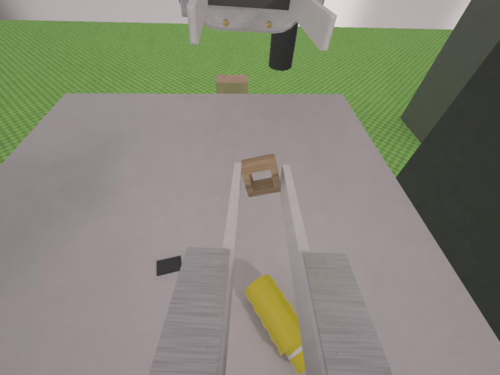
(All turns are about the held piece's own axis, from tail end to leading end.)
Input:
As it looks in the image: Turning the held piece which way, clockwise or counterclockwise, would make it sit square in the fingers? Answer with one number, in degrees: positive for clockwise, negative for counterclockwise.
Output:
16

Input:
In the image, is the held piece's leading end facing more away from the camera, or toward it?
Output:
Away

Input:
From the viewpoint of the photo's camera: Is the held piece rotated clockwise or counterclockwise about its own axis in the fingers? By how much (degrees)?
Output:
16° counterclockwise

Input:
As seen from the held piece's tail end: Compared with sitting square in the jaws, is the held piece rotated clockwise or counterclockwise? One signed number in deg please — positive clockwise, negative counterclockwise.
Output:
-16
